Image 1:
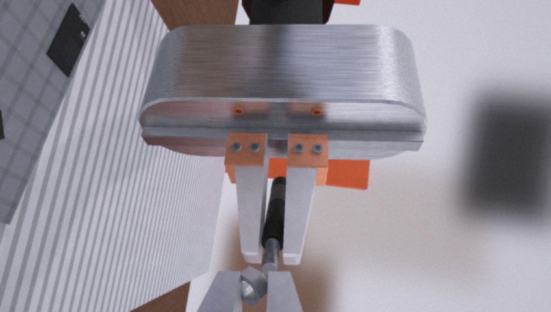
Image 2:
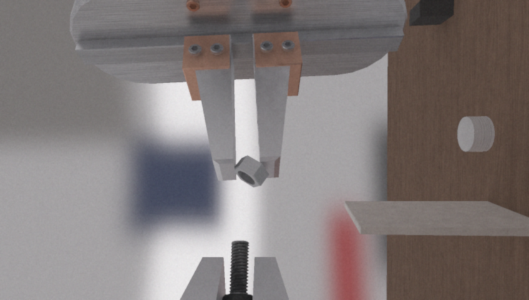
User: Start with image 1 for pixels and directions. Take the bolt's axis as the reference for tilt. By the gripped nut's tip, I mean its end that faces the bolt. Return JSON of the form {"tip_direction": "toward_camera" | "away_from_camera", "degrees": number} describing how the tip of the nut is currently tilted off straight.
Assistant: {"tip_direction": "toward_camera", "degrees": 6}

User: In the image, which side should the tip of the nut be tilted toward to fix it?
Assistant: Left

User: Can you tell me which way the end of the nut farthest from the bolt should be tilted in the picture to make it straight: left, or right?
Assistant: Right

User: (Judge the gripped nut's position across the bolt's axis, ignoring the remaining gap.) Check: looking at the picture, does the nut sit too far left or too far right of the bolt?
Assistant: Too far left

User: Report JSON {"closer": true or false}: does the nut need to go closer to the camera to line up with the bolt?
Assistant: {"closer": false}
